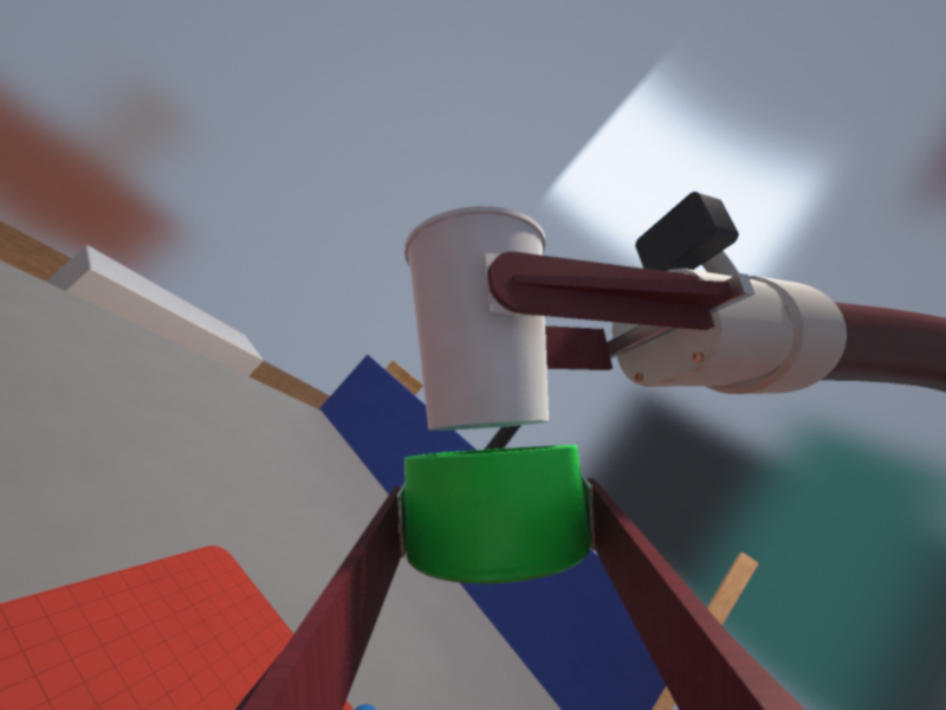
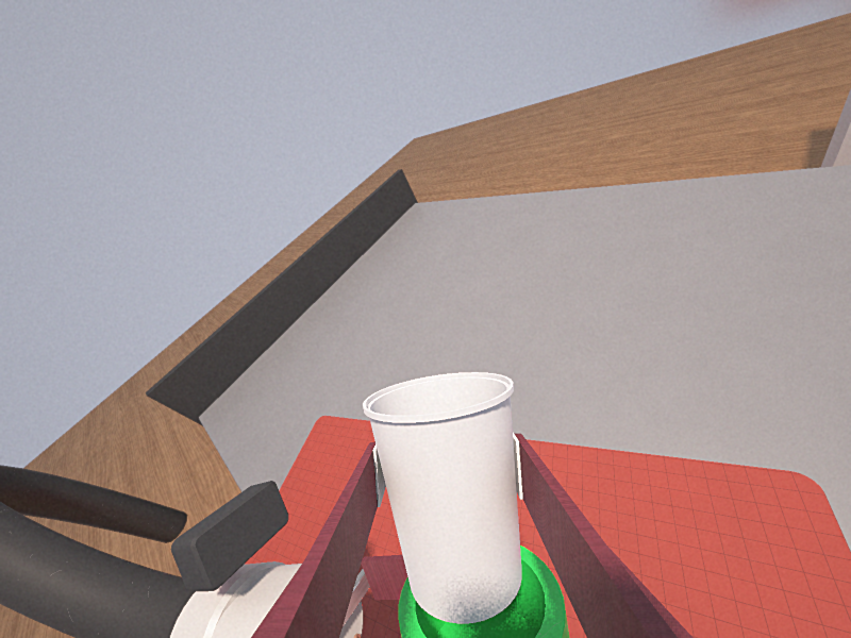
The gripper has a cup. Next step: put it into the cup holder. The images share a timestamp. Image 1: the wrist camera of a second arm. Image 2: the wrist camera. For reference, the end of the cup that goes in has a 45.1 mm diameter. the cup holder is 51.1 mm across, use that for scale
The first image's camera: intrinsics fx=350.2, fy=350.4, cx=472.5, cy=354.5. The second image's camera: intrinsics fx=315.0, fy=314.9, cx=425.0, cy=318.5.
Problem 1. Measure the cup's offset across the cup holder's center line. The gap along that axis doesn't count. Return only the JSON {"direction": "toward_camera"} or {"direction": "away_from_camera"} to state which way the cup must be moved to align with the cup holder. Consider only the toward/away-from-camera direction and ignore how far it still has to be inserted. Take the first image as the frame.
{"direction": "away_from_camera"}

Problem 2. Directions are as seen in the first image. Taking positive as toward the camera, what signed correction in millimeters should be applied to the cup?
-4.2 mm
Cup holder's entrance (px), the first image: (490, 450)
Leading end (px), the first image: (488, 425)
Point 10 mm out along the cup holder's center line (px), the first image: (488, 424)
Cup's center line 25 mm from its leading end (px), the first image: (483, 361)
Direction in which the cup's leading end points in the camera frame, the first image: [0.07, 0.97, -0.24]
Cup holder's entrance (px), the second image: (478, 593)
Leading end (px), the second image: (464, 568)
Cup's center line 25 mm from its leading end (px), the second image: (455, 508)
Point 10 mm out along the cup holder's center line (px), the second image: (474, 568)
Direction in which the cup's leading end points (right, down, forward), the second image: [0.15, 0.99, 0.02]
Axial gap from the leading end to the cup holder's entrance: 9.3 mm
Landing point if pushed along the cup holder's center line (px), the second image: (467, 590)
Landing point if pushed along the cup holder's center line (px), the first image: (490, 451)
